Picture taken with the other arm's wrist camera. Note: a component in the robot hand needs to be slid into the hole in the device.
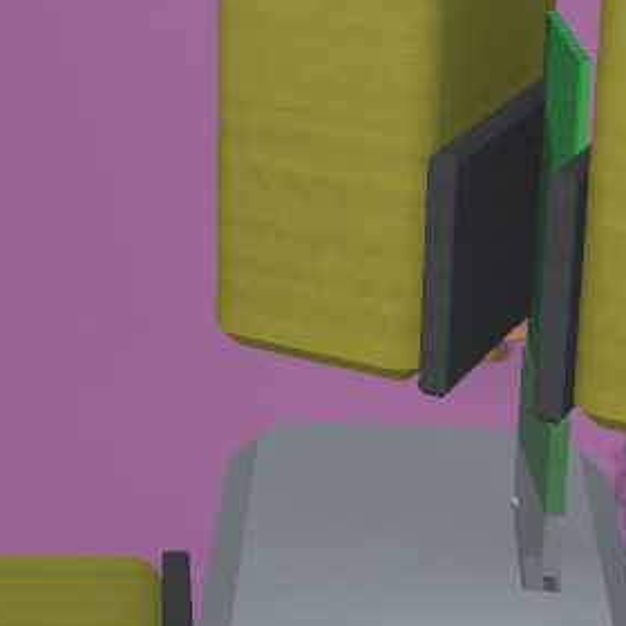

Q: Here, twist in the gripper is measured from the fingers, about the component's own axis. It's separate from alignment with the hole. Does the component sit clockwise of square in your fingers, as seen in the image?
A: No
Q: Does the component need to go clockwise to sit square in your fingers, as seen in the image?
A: Yes
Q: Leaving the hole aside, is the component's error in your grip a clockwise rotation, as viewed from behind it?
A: No
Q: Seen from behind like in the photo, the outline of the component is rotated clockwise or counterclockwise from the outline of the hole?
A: counterclockwise
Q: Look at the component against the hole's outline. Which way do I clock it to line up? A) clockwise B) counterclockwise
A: A
